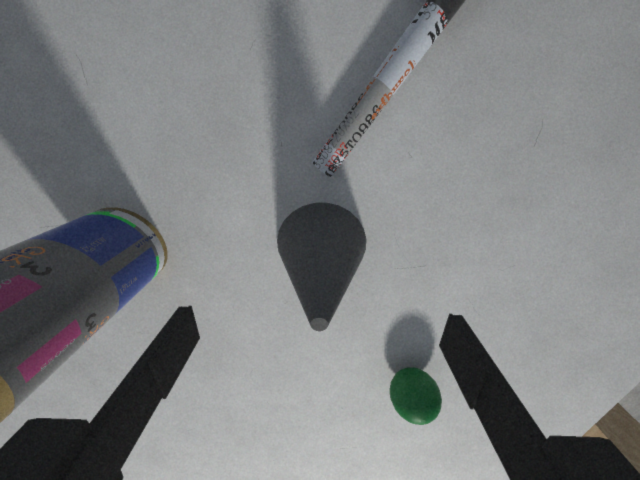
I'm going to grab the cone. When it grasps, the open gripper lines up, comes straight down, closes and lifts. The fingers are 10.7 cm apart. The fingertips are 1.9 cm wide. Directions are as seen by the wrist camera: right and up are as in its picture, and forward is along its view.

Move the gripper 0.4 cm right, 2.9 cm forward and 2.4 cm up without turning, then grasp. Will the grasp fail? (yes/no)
yes

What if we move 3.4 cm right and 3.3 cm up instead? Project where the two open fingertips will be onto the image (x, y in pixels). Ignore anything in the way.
[274, 246] and [522, 253]

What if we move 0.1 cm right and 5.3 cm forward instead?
[238, 295] and [404, 300]

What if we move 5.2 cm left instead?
[76, 322] and [322, 329]

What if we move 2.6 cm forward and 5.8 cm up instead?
[220, 197] and [419, 203]

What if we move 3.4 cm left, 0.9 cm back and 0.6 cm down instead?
[100, 345] and [368, 354]

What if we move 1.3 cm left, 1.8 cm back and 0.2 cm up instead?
[136, 332] and [430, 342]

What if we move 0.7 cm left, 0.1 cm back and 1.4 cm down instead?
[179, 355] and [427, 363]
